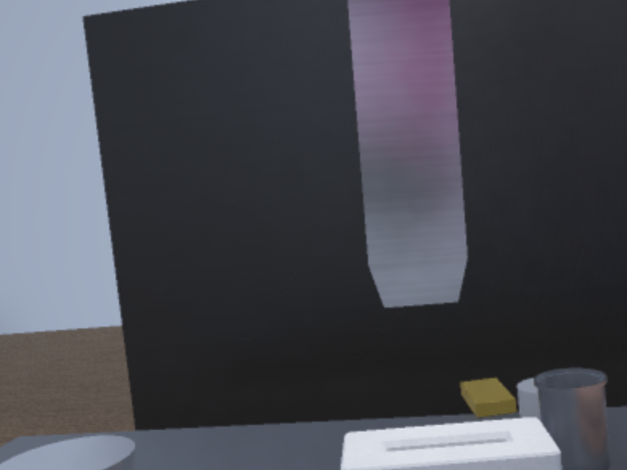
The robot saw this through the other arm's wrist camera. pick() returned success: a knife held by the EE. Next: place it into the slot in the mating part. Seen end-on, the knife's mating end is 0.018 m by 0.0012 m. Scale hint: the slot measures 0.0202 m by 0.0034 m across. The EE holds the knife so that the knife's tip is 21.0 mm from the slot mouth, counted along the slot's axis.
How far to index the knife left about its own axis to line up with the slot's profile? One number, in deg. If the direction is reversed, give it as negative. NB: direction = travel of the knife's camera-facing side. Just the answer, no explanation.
0.0

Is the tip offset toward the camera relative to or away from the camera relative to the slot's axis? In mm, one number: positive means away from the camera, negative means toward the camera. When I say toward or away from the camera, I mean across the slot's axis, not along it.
13.3

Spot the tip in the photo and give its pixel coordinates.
(421, 304)

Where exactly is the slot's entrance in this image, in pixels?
(446, 441)

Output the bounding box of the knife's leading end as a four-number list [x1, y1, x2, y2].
[384, 301, 458, 307]

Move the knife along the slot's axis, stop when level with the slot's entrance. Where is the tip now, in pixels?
(429, 417)
